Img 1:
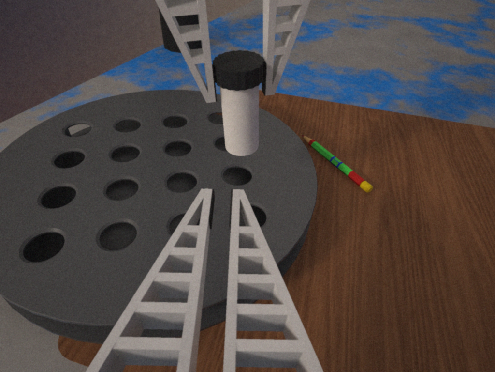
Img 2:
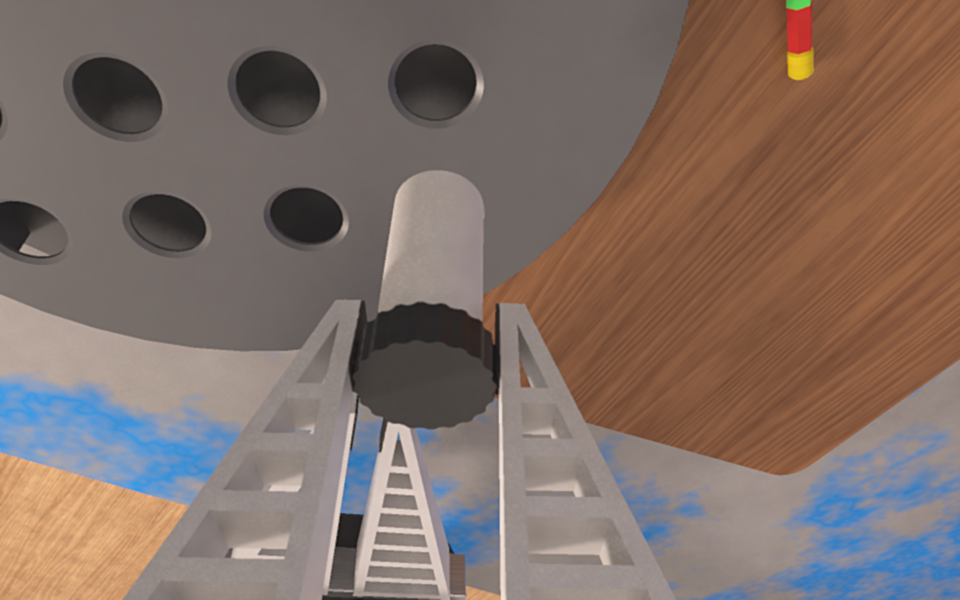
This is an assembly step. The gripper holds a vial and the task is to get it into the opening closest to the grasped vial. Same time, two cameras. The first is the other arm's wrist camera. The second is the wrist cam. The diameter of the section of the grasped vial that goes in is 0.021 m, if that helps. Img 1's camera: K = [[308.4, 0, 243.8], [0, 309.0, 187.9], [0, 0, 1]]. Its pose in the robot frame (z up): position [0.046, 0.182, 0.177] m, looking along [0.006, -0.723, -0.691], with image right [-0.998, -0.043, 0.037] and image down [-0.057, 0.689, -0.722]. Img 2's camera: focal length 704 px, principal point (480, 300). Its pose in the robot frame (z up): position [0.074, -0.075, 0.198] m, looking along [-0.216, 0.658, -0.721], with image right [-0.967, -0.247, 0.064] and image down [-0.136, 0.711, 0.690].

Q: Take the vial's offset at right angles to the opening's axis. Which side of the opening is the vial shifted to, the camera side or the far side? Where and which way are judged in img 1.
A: The camera side, 12.7 mm.
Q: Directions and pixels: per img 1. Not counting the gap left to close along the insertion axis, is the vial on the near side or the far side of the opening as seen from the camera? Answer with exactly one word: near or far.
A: near
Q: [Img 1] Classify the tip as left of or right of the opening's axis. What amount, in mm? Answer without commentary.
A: 2.4 mm right
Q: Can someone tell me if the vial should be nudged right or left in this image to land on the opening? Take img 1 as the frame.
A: It should be nudged left.
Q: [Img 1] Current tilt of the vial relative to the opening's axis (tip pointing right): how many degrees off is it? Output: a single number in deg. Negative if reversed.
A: 4
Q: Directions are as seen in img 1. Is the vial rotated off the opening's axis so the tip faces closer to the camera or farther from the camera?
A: farther
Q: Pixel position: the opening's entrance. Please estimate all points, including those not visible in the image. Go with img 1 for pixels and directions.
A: (237, 174)
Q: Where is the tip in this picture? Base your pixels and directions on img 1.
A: (242, 146)
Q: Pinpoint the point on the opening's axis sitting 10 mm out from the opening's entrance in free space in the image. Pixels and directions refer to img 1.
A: (237, 163)
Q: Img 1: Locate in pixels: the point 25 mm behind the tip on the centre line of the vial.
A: (240, 112)
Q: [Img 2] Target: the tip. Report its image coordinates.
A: (439, 204)
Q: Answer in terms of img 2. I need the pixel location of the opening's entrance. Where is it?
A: (436, 86)
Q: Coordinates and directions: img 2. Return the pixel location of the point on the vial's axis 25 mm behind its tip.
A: (433, 276)
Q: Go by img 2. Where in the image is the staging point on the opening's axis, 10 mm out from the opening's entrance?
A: (436, 105)
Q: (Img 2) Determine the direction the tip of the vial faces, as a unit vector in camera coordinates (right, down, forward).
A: [0.01, -0.71, 0.71]
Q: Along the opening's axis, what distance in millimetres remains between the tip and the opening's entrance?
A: 34.4 mm
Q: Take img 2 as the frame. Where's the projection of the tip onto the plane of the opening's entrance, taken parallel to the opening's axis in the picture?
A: (436, 130)
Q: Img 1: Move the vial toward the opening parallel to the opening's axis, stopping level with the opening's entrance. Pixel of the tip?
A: (240, 186)
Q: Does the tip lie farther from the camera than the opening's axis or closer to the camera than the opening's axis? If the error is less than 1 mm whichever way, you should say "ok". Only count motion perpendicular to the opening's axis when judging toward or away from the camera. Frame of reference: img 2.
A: farther
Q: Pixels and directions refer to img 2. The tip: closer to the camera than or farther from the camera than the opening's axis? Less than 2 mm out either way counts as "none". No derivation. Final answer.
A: farther
